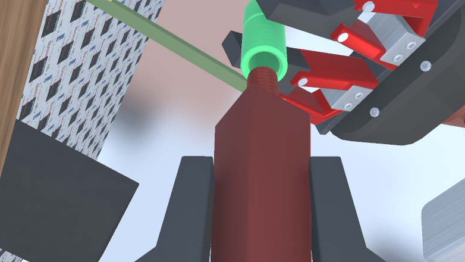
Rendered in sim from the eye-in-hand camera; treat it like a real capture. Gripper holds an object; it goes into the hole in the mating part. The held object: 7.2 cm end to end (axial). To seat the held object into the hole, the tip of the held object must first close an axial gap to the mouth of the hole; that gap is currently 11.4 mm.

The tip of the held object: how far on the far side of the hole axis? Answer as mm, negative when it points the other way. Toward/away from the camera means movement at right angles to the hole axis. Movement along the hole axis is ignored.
-3.4

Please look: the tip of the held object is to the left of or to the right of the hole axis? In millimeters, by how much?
Left, 0.5 mm

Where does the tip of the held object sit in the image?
(262, 78)

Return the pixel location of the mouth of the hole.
(264, 67)

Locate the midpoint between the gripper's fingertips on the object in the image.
(261, 174)

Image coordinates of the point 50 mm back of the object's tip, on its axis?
(260, 202)

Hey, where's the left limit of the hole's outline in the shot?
(248, 67)

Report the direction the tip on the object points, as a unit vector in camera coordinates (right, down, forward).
[0.02, -0.74, 0.68]

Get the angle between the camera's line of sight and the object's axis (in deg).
37°

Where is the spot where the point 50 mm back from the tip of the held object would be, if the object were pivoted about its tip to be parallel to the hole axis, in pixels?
(262, 198)

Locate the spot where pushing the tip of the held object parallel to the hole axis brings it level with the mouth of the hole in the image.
(262, 58)
